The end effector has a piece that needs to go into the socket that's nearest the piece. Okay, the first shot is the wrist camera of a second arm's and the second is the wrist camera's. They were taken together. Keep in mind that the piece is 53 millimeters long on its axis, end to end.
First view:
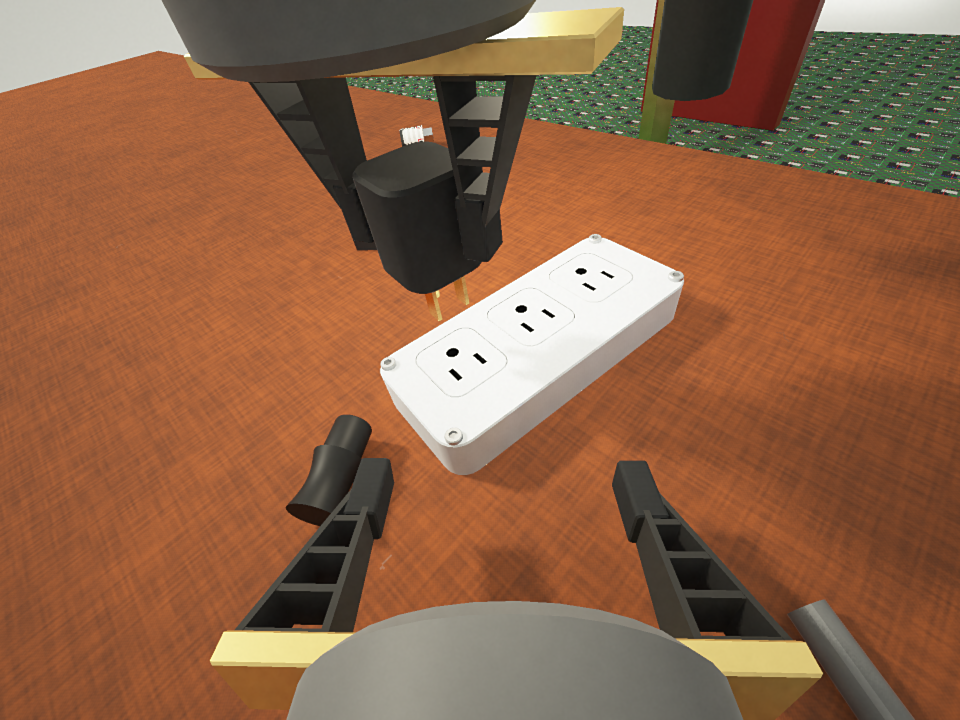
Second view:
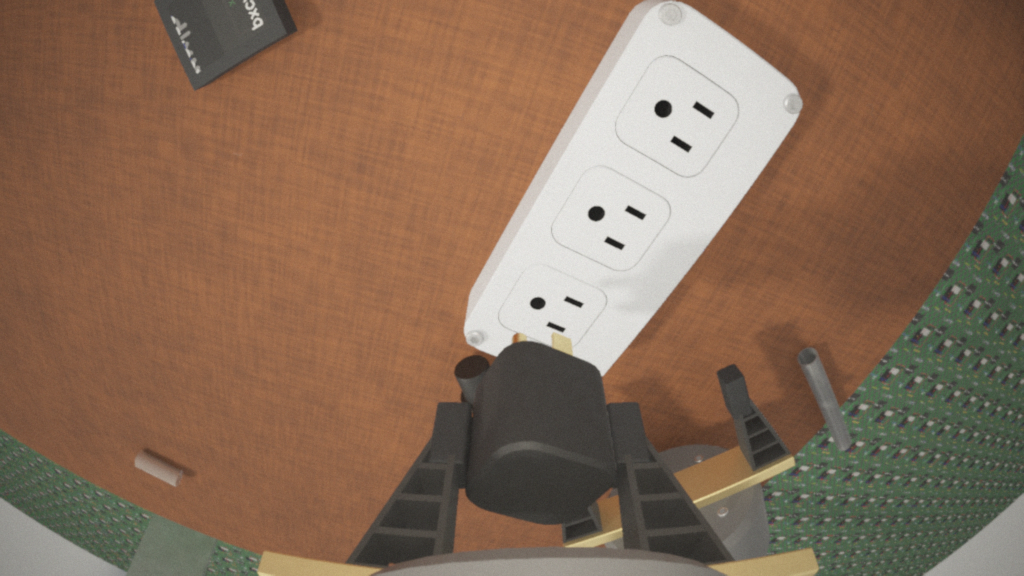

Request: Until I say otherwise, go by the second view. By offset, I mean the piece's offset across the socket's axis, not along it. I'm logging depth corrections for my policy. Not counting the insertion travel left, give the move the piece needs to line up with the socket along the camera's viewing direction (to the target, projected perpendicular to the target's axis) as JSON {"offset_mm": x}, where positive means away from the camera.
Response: {"offset_mm": 5.6}
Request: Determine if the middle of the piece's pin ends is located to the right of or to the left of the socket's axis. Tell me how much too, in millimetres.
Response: left, 5.8 mm
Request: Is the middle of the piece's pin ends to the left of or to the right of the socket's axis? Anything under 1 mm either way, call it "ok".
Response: left
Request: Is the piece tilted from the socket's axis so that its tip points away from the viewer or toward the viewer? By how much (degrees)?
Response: 0°
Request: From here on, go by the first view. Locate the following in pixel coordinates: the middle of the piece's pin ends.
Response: (442, 303)
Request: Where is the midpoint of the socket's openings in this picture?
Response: (460, 359)
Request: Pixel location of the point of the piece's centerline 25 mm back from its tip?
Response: (429, 247)
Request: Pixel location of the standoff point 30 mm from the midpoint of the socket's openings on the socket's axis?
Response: (448, 304)
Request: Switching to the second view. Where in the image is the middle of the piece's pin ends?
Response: (536, 344)
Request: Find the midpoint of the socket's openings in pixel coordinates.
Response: (552, 309)
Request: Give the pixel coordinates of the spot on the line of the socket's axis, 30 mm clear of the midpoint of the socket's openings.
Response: (556, 367)
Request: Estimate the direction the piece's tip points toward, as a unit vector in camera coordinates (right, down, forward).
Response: [0.02, -0.56, 0.83]
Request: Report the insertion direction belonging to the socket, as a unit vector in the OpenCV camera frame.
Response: [0.02, -0.56, 0.83]
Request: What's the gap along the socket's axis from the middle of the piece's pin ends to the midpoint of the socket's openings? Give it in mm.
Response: 25.1 mm
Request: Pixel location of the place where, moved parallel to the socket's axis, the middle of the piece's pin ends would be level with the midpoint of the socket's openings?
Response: (535, 297)
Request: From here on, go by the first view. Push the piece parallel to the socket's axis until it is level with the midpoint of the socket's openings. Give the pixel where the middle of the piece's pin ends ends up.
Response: (453, 348)
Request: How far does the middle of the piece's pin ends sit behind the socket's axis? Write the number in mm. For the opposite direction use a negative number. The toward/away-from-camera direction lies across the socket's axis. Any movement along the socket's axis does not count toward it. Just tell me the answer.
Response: 7.9
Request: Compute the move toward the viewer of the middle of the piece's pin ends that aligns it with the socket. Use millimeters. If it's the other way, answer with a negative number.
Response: 7.9
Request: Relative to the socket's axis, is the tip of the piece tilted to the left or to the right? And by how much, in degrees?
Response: 0°
